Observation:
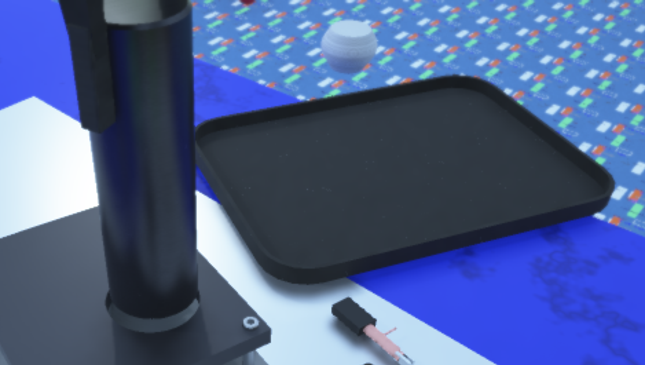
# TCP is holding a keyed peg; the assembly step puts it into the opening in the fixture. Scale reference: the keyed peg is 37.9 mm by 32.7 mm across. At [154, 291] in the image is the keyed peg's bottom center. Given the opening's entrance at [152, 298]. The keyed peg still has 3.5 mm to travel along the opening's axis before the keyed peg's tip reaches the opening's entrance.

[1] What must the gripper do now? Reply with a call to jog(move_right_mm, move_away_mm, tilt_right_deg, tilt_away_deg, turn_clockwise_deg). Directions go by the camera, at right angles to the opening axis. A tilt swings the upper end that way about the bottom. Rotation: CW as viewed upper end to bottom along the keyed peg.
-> jog(-0.7, -0.4, 0, 0, 0)
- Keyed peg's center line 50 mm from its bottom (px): [145, 175]
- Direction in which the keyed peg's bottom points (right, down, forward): [-0.01, 0.72, 0.70]
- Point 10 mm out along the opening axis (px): [151, 278]
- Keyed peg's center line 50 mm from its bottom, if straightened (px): [144, 176]
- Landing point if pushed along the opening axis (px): [154, 298]
